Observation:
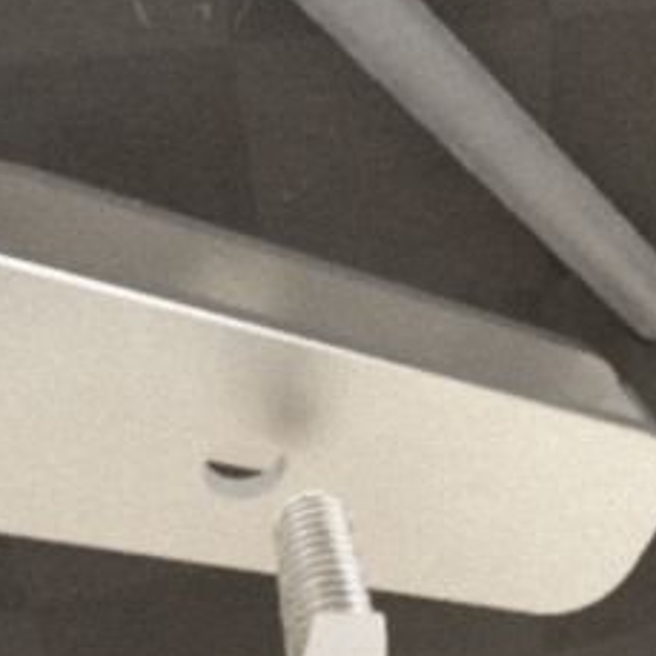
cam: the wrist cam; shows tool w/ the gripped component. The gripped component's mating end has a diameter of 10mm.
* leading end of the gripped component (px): (311, 518)
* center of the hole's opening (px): (245, 467)
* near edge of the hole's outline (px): (240, 435)
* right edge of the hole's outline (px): (286, 460)
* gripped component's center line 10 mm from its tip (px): (321, 576)
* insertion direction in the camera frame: [-0.29, -0.42, 0.86]
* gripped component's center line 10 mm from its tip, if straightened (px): (321, 576)
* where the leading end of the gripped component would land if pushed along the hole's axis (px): (302, 465)
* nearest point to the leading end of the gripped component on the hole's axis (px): (250, 522)
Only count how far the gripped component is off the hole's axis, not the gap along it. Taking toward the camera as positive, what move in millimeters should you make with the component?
1 mm
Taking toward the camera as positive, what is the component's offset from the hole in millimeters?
-1 mm
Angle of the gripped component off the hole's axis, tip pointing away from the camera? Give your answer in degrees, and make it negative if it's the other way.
0
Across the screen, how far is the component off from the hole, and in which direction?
8 mm to the right
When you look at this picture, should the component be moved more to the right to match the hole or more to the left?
left
